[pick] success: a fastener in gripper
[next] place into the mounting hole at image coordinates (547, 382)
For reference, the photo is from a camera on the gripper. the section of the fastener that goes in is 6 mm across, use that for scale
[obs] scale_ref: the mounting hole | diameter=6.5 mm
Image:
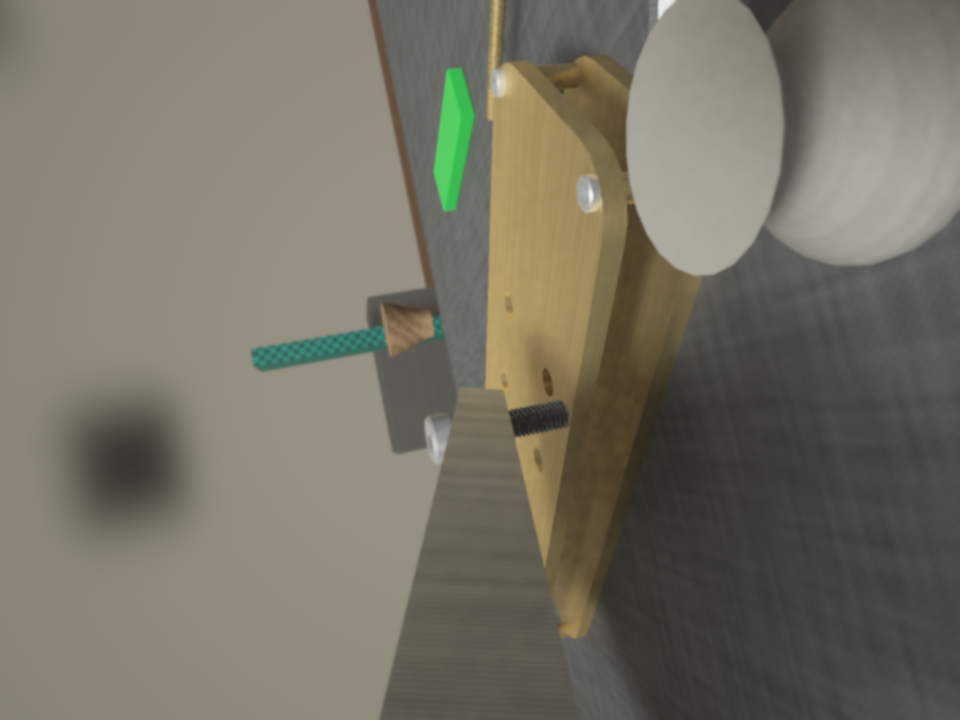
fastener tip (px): (564,413)
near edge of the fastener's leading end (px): (569,412)
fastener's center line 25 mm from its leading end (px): (443,437)
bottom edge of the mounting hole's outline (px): (550,397)
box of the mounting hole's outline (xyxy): [542, 368, 553, 397]
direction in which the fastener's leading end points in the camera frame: [0.96, -0.16, 0.25]
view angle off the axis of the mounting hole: 72°
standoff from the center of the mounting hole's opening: 1.4 mm
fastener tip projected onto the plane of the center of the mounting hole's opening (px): (571,412)
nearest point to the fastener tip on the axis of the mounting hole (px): (541,383)
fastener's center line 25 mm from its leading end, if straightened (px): (443,439)
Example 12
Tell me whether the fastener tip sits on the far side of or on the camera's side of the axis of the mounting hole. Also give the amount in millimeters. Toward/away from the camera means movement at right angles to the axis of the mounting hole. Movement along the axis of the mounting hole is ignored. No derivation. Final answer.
camera's side, 11.1 mm
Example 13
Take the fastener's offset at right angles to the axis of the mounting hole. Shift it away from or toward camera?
Away
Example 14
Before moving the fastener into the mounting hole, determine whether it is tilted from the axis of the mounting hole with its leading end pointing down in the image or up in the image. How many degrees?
down, 1°
